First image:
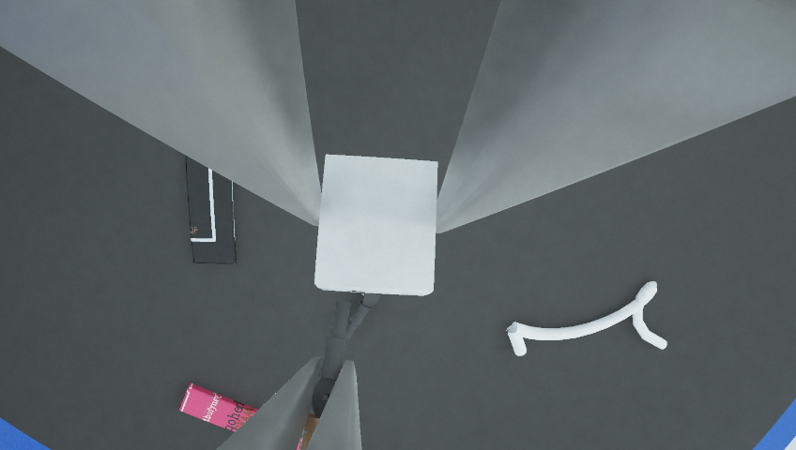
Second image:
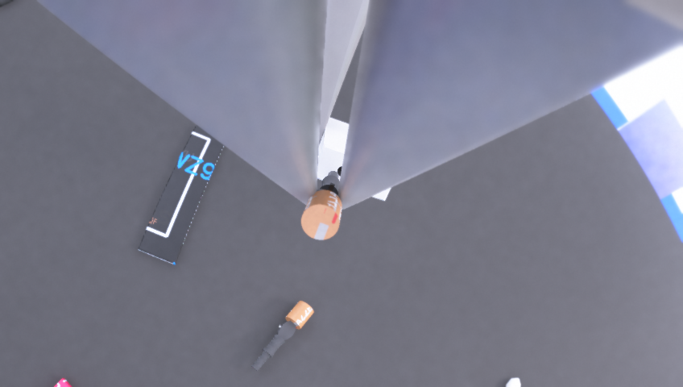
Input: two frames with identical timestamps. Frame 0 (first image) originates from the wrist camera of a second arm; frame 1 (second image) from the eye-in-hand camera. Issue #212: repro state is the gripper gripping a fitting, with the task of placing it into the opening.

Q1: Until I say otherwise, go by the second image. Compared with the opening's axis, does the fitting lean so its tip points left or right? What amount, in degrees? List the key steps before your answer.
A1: Tip at (333, 175)
30 mm back along its center line: (324, 208)
If it were straight, that would be at (331, 225)
The difference has a component of 7.0 px left
At about 3.91 px/mm, that's 7.0 / 3.91 = 1.8 mm
Its tail end leans asin(1.8 / 30) = 3° that way, so its tip points right
Final answer: right, 3 degrees

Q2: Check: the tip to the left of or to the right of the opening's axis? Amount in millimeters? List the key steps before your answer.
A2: Tip at (333, 175), opening at (343, 171)
Gap along the axis ≈ 2.7 mm
Pushed straight in, it lands at (333, 172)
Its miss has a component of 10.1 px left
Scale that way ≈ 2.99 px/mm
Offset = 10.1 / 2.99 = 3.4 mm
Final answer: left, 3.4 mm

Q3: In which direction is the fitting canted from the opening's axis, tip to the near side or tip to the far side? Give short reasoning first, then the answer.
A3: If it were straight, the fitting would be seen about 26° from end-on
It's seen about 16° from end-on
Its tail end leans 26 - 16 = 10° to the near side, so its tip points to the far side
Final answer: far side

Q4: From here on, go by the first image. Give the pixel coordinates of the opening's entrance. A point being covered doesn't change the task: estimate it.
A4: (356, 291)

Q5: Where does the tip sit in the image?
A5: (343, 301)

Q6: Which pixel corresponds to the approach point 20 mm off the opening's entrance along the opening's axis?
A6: (352, 373)

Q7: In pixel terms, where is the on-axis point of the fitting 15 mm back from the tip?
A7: (332, 362)

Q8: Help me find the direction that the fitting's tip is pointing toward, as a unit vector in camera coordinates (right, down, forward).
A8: [0.15, -0.93, 0.34]

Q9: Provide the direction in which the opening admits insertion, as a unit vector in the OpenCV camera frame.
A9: [0.05, -0.98, 0.20]

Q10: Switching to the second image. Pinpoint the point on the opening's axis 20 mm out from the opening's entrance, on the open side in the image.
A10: (343, 200)

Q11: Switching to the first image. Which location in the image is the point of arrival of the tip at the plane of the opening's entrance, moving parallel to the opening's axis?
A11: (344, 290)
